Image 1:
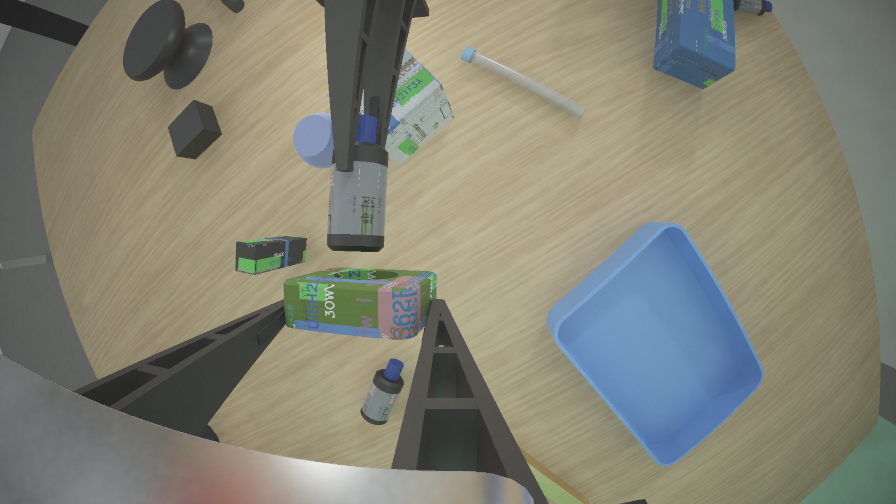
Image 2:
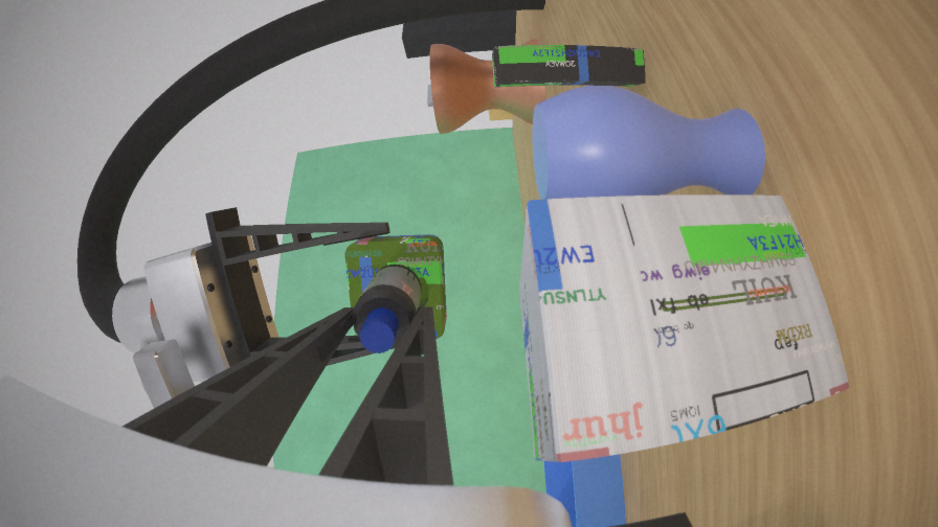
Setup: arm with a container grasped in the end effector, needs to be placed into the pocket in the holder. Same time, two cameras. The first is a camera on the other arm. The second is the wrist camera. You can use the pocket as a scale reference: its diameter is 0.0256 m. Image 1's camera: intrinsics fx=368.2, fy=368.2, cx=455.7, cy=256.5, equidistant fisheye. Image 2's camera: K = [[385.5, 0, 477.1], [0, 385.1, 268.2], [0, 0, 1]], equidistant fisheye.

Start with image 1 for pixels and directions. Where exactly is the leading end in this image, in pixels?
[355, 251]

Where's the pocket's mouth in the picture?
[366, 274]

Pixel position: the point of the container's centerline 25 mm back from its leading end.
[358, 186]

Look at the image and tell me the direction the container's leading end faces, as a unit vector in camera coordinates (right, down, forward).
[-0.03, 1.00, 0.02]

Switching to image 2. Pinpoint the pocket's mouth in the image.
[401, 291]

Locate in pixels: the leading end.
[396, 287]

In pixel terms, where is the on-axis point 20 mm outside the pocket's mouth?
[392, 306]

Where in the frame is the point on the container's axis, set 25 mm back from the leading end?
[388, 307]

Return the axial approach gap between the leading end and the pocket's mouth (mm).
8.8

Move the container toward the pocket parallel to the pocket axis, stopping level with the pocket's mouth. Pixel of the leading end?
[400, 282]

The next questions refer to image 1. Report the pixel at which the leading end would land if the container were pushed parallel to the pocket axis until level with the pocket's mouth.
[355, 274]

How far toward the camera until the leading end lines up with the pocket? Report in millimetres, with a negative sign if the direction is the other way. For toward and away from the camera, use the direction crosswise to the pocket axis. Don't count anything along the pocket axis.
1.7

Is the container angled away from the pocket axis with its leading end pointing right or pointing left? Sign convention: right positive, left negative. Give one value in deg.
-2

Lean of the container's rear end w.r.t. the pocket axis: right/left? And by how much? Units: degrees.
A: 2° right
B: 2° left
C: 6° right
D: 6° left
A

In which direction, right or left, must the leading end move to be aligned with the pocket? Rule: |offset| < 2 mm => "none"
Right

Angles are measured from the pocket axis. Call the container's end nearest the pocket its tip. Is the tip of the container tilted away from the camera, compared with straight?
No

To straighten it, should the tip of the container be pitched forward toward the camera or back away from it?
The tip should be pitched back away from the camera.
